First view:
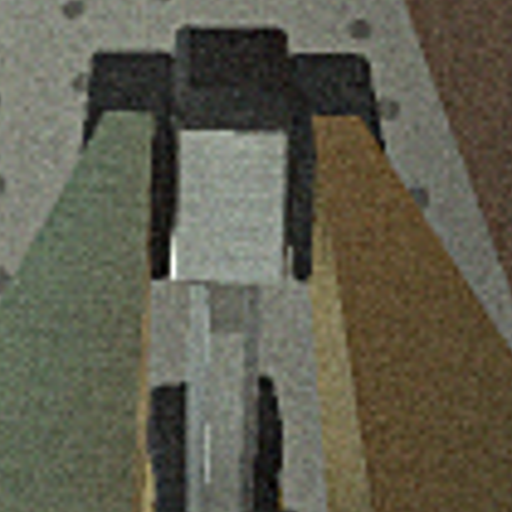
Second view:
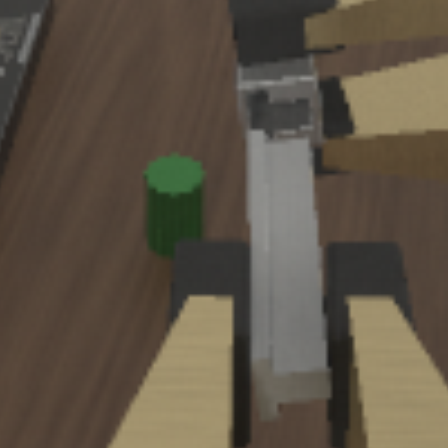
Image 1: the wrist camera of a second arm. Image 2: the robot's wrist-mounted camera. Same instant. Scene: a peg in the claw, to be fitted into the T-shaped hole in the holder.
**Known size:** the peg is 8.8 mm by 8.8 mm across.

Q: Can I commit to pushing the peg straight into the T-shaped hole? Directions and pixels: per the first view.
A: Yes. It's lined up and straight, so slide it straight in.
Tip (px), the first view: (225, 301)
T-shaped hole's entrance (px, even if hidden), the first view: (227, 237)
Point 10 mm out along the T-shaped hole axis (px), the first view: (226, 298)
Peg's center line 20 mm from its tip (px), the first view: (222, 414)
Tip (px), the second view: (281, 152)
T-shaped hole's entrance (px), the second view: (280, 116)
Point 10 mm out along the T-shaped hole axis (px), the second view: (281, 151)
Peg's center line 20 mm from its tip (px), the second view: (285, 231)
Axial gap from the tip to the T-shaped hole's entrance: 10.5 mm
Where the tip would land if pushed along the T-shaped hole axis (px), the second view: (280, 116)
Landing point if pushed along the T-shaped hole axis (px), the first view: (227, 238)
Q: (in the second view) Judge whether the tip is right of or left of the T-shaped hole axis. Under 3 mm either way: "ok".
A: ok
